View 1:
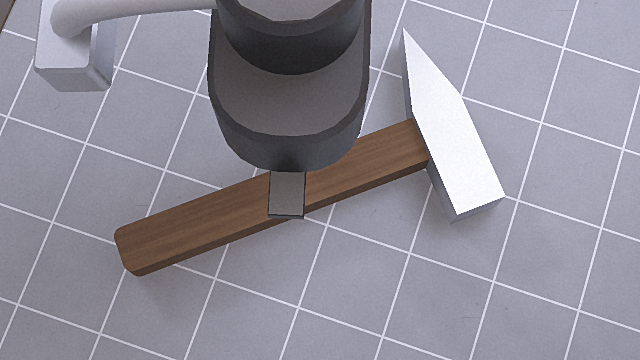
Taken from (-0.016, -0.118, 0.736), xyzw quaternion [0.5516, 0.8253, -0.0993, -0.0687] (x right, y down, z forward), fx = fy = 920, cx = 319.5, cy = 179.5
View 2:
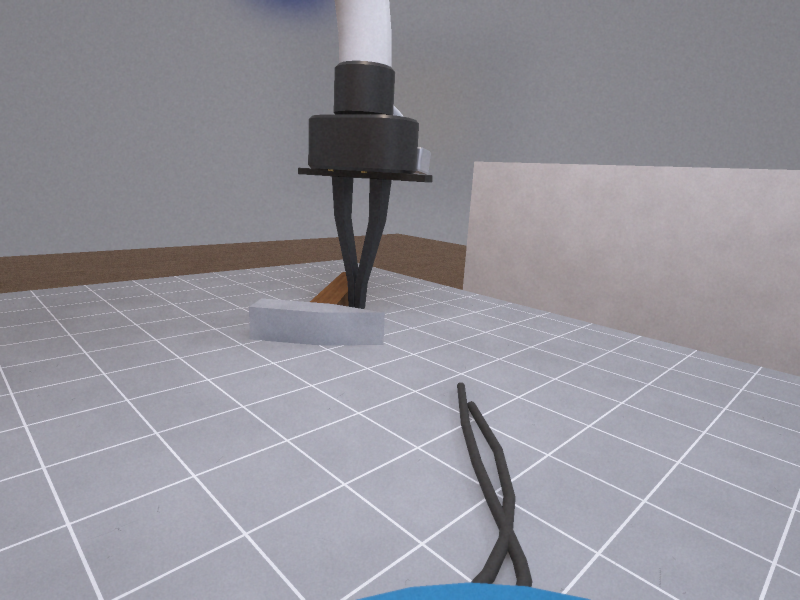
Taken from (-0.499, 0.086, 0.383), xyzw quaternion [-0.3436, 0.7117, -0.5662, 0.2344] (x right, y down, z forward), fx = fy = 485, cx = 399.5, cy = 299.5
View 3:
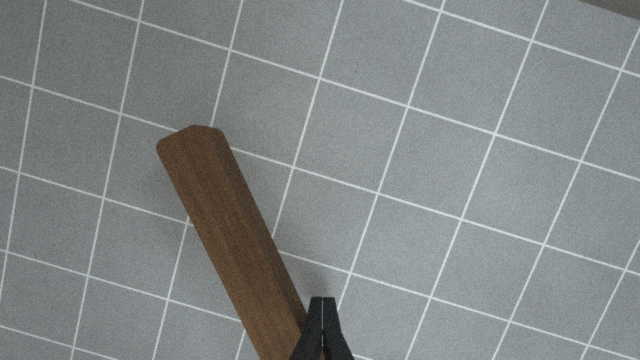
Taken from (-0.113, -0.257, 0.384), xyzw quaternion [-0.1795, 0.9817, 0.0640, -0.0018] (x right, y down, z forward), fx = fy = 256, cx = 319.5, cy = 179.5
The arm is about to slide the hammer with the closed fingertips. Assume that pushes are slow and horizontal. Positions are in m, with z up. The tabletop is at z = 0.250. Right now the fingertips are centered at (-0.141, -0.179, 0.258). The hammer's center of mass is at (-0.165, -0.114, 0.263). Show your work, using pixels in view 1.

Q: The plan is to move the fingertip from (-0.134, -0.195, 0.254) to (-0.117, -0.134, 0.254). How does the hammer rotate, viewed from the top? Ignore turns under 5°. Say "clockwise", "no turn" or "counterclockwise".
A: Center of mass: (429, 144)
Path: (268, 145) to (360, 215)
Looking along the push, its line passes 0.052 m right of the center of mass.
Pushing on the right turns it counterclockwise.
Answer: counterclockwise
